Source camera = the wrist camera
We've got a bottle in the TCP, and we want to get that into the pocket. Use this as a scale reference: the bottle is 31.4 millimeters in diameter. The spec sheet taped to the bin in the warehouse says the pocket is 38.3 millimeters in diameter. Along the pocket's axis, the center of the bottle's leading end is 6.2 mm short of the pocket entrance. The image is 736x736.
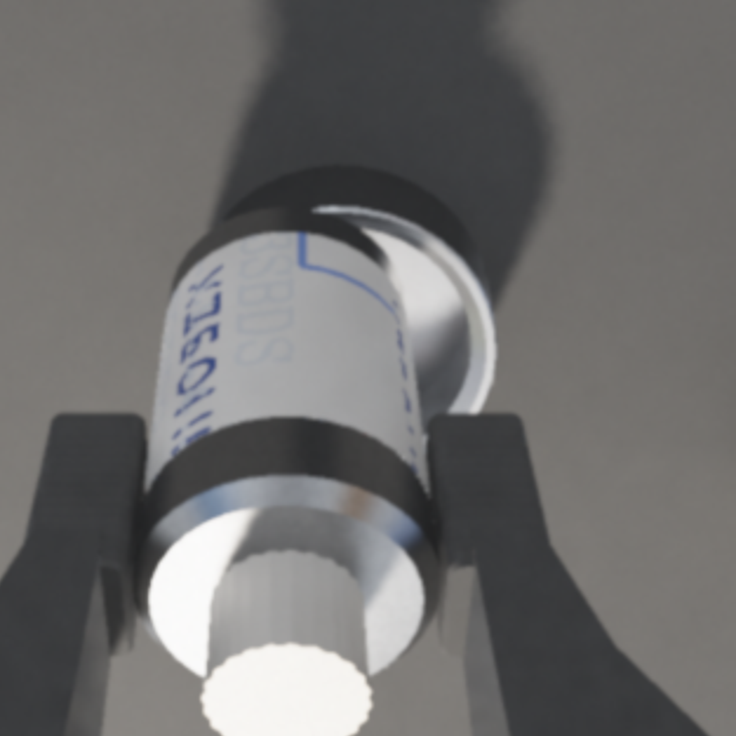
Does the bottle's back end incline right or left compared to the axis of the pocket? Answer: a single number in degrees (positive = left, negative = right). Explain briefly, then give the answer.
Leading end at x=286, y=301
50 mm back along its center line: x=286, y=569
If it were straight, that would be at x=259, y=518
The difference has a component of 30.6 px right
At about 9.76 px/mm, that's 30.6 / 9.76 = 3.1 mm
Its back end leans asin(3.1 / 50) = 4° that way, so its leading end points left
So: -4
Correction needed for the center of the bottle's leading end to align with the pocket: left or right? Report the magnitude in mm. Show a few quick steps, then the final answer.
Leading end at x=286, y=301, pocket at x=337, y=356
Gap along the axis ≈ 6.2 mm
Pushed straight in, it lands at x=289, y=282
Its miss has a component of 54.4 px left
Scale that way ≈ 7.11 px/mm
Offset = 54.4 / 7.11 = 7.7 mm
So: Right, 7.7 mm
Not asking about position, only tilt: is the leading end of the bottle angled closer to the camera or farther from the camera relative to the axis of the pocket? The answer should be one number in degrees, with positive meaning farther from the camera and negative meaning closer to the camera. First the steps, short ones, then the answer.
Leading end at x=286, y=301
50 mm back along its center line: x=286, y=569
If it were straight, that would be at x=259, y=518
The difference has a component of 52.4 px farther from the camera
At about 7.91 px/mm, that's 52.4 / 7.91 = 6.6 mm
Its back end leans asin(6.6 / 50) = 8° that way, so its leading end points closer to the camera
So: -8
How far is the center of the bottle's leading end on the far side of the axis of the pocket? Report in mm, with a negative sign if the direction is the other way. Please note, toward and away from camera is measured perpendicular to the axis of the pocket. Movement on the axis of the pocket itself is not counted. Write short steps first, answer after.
Leading end at x=286, y=301, pocket at x=337, y=356
Gap along the axis ≈ 6.2 mm
Pushed straight in, it lands at x=289, y=282
Its miss has a component of 70.2 px closer to the camera
Scale that way ≈ 6.35 px/mm
Offset = 70.2 / 6.35 = 11.1 mm
So: -11.1
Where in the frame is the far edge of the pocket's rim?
x=327, y=468
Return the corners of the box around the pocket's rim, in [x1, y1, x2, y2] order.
[204, 232, 472, 468]
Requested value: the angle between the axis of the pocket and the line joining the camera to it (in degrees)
28°
